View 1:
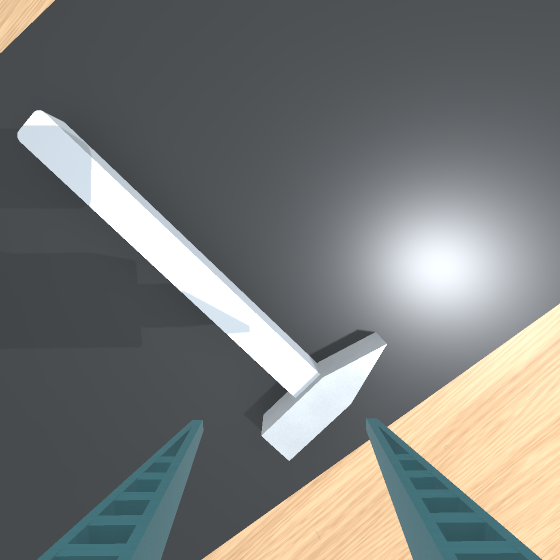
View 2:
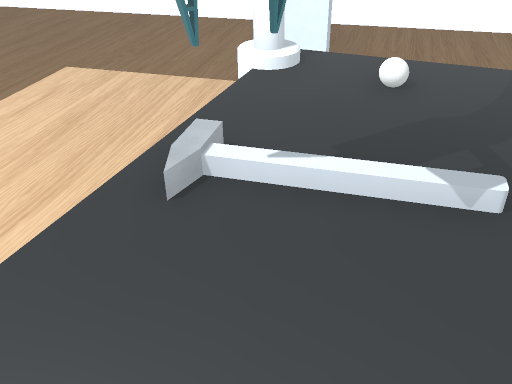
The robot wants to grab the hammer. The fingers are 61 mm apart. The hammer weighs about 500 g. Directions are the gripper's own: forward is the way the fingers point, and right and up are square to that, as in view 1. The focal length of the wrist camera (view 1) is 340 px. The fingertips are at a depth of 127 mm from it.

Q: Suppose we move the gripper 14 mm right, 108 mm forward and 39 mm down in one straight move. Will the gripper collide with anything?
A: Yes

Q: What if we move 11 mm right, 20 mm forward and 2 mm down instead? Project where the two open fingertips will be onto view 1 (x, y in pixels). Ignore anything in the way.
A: (238, 403) and (379, 402)

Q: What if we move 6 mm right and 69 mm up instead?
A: (210, 240) and (387, 238)

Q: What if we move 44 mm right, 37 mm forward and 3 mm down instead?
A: (312, 386) and (439, 385)

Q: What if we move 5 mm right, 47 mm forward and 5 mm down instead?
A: (233, 382) and (352, 380)
